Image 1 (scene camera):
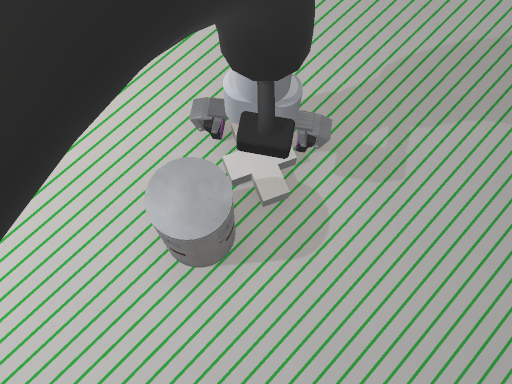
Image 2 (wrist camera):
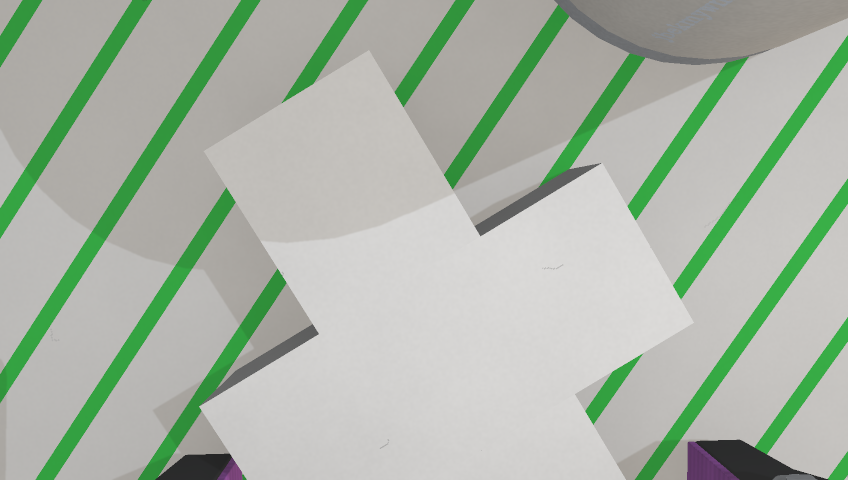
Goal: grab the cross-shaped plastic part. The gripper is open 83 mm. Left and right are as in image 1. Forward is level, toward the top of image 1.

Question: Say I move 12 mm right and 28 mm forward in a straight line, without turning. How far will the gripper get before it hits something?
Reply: All the way
